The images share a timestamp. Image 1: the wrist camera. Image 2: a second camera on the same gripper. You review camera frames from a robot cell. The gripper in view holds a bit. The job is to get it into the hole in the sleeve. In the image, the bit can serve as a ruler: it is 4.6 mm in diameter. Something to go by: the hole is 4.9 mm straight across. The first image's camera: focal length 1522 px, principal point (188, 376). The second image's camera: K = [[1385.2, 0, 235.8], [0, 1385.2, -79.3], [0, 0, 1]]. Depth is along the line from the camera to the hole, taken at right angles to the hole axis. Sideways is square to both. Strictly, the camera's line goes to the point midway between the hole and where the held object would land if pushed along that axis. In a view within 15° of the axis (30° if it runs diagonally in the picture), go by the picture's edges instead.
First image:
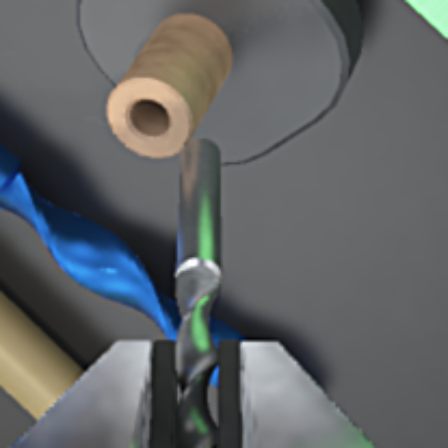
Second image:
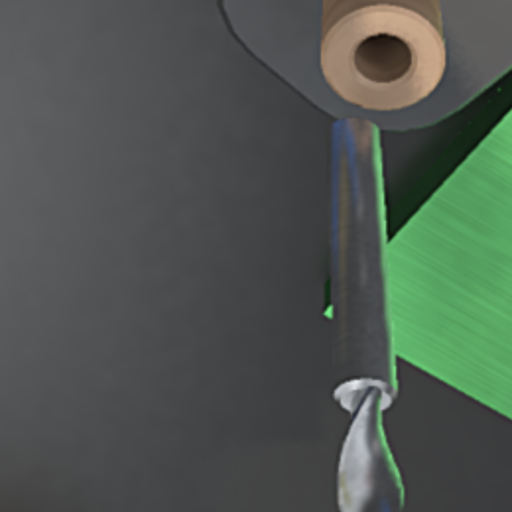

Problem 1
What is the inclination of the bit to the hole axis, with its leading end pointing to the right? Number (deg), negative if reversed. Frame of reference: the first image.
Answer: -14.0
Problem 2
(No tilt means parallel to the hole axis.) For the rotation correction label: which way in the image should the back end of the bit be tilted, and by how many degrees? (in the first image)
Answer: Left, 14.0°
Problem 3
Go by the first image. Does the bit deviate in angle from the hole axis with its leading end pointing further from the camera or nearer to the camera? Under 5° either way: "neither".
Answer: Further
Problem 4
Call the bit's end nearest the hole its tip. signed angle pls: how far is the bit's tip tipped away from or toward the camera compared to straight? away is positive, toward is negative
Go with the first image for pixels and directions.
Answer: +9.1°
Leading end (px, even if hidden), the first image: (200, 153)
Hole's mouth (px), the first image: (148, 120)
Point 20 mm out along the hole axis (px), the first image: (87, 216)
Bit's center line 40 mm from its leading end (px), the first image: (197, 374)
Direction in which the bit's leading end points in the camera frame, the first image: [0.01, -0.63, 0.78]
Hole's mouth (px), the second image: (382, 61)
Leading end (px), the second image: (352, 130)
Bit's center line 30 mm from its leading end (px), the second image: (369, 470)
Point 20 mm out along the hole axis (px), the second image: (388, 212)
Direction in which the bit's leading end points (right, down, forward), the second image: [0.02, -0.68, 0.73]
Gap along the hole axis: 0.0007 m
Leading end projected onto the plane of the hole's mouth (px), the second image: (352, 125)
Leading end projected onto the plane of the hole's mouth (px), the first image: (202, 150)
